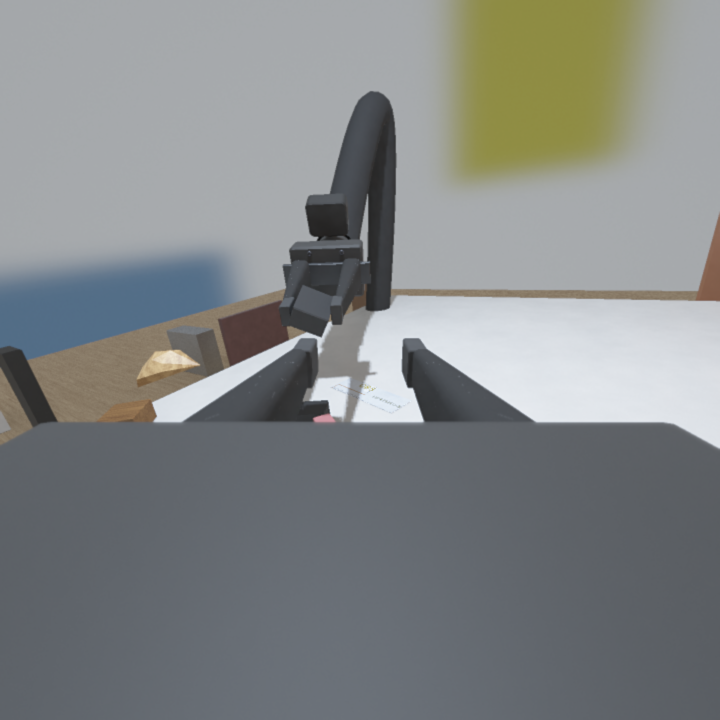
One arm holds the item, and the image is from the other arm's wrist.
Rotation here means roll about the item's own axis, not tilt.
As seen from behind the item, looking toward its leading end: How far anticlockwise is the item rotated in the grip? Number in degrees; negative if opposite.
25
